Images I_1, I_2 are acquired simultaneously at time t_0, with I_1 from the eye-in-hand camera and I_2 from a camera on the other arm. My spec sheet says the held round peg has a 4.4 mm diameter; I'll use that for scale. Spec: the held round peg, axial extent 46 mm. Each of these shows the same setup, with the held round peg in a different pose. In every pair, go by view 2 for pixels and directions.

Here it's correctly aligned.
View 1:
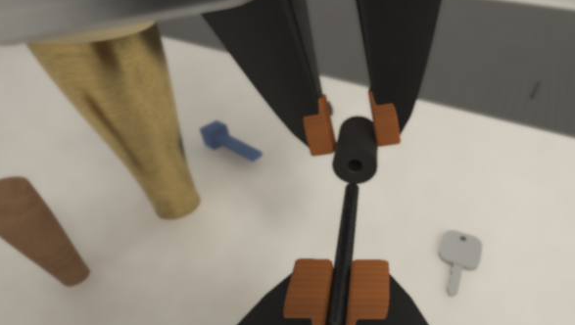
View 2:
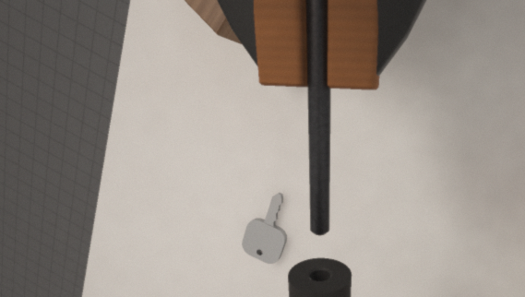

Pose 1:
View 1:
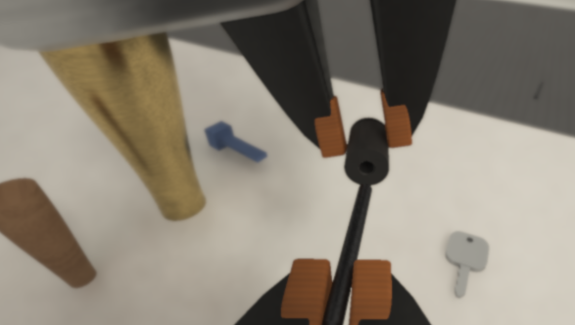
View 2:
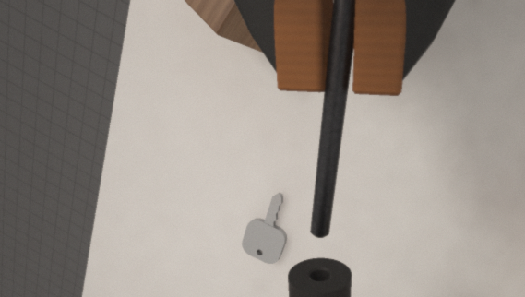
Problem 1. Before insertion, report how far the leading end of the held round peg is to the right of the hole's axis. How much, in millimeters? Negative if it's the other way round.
-0.1
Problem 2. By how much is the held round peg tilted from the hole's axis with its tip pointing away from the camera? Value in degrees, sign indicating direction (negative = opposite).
2
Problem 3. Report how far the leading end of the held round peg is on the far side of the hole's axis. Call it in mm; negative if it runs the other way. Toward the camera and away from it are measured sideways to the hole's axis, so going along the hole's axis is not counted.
0.0
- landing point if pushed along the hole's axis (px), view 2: (319, 274)

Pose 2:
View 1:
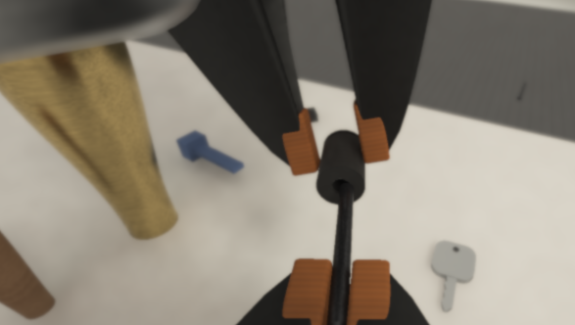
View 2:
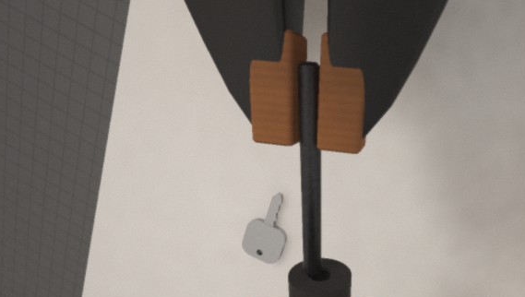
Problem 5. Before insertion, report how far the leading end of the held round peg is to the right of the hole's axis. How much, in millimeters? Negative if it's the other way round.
-1.8
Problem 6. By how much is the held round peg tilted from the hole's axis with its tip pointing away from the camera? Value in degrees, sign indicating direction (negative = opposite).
0
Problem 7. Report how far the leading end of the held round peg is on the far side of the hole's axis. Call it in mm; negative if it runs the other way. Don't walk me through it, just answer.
0.7
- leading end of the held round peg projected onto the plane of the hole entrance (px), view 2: (312, 272)

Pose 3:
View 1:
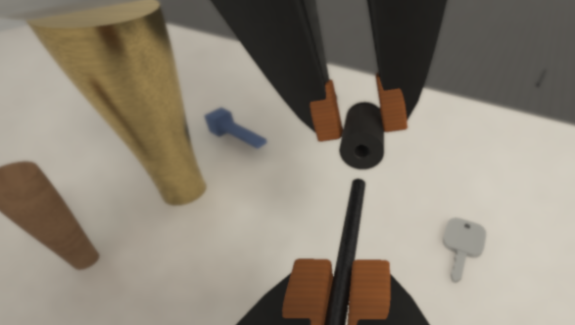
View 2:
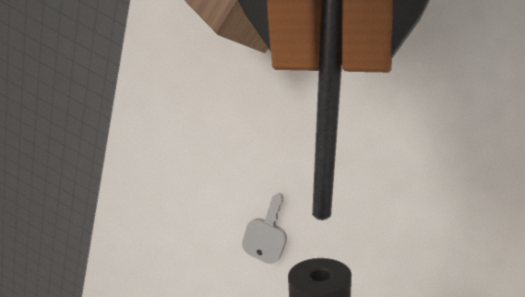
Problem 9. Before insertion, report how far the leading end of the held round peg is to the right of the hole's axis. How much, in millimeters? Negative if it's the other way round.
0.4
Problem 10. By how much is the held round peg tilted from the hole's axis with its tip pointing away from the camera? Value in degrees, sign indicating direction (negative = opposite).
-1
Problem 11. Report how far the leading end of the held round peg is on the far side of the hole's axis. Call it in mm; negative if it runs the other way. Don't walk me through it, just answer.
1.4
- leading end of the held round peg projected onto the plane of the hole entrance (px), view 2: (321, 270)
